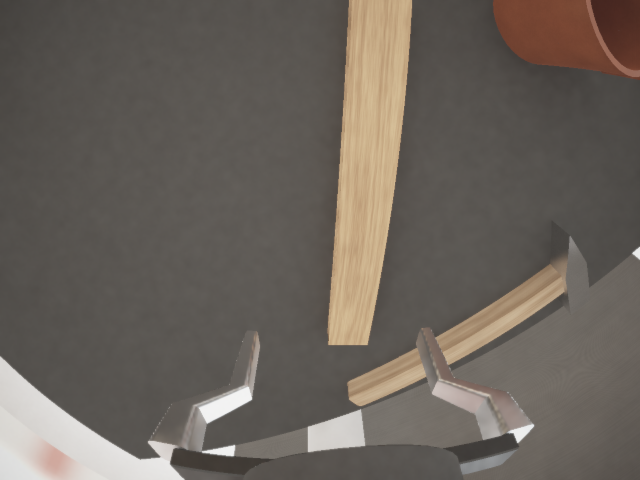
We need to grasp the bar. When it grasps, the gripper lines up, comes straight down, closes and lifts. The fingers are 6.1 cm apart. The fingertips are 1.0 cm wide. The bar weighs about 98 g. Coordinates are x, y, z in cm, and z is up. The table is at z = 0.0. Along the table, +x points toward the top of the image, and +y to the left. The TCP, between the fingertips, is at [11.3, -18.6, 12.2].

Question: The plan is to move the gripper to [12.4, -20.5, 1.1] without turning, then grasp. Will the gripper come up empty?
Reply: No.
